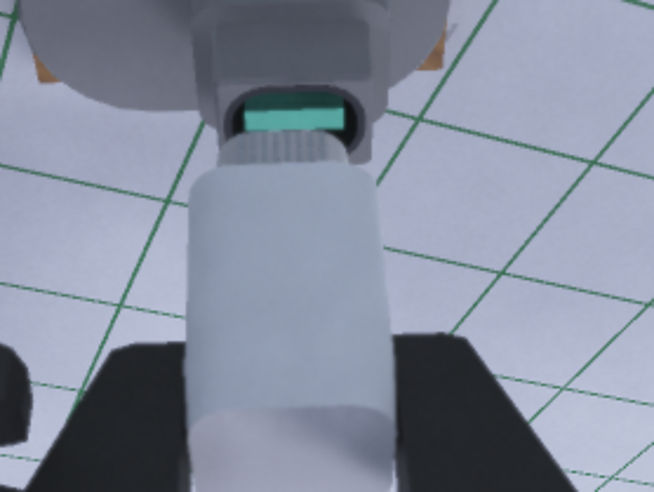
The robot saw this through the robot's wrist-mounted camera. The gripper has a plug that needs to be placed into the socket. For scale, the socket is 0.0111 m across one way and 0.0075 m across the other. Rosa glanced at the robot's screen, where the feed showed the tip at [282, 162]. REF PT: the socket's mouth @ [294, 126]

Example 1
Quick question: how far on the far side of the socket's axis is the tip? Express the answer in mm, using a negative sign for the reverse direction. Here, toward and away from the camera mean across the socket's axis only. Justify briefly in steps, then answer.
Tip at [282, 162], socket at [294, 126]
Gap along the axis ≈ 7.7 mm
Pushed straight in, it lands at [279, 101]
Its miss has a component of 25.5 px closer to the camera
Scale that way ≈ 8.99 px/mm
Offset = 25.5 / 8.99 = 2.8 mm
=> -2.8
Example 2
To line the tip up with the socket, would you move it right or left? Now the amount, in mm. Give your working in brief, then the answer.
Tip at [282, 162], socket at [294, 126]
Gap along the axis ≈ 7.7 mm
Pushed straight in, it lands at [279, 101]
Its miss has a component of 13.8 px left
Scale that way ≈ 11.45 px/mm
Offset = 13.8 / 11.45 = 1.2 mm
=> right, 1.2 mm
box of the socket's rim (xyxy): [231, 91, 357, 159]
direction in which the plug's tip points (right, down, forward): [-0.03, -0.81, 0.58]
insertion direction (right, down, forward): [-0.03, -0.81, 0.58]
